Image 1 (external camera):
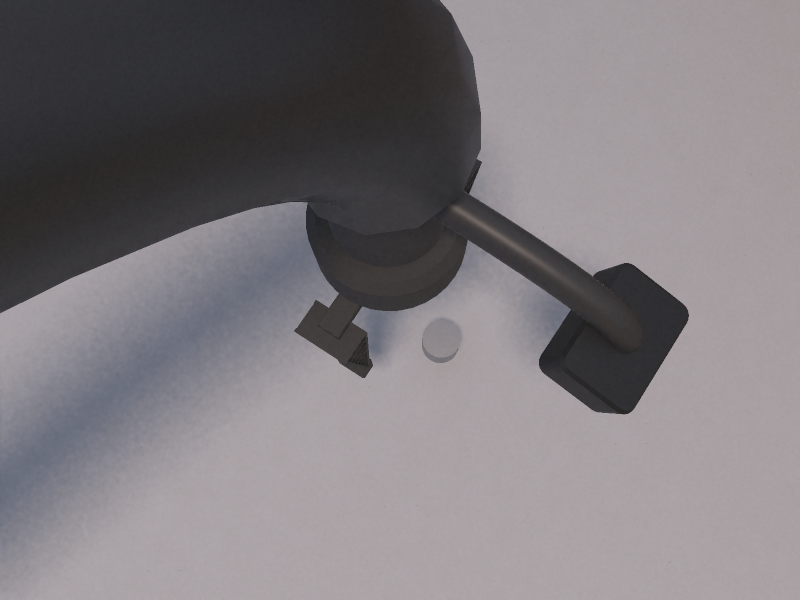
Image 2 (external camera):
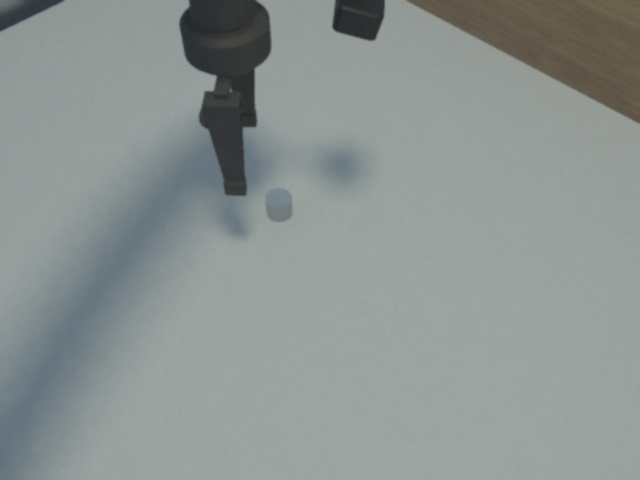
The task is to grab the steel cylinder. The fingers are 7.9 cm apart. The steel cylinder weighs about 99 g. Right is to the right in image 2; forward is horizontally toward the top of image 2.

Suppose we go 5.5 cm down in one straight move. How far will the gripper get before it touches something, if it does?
All the way
